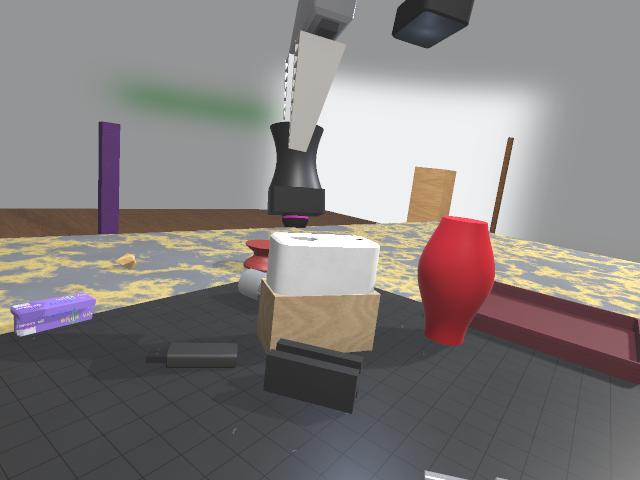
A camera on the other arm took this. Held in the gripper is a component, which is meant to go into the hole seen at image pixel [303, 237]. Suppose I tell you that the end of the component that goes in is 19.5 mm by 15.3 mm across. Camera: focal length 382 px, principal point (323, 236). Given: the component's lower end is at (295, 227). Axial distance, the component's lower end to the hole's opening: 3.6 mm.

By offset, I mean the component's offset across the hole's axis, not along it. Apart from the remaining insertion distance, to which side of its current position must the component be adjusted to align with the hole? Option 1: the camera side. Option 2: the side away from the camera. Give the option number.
1

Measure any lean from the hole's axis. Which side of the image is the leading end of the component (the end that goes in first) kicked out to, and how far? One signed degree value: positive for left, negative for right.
-5°

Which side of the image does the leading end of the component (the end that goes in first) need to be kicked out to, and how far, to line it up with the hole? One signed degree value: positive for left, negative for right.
5°

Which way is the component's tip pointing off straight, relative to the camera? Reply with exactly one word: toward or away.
toward

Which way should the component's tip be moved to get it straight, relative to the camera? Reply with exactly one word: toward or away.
away
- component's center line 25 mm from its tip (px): (295, 193)
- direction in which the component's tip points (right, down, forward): [-0.02, 1.00, -0.03]
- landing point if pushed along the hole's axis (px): (294, 232)
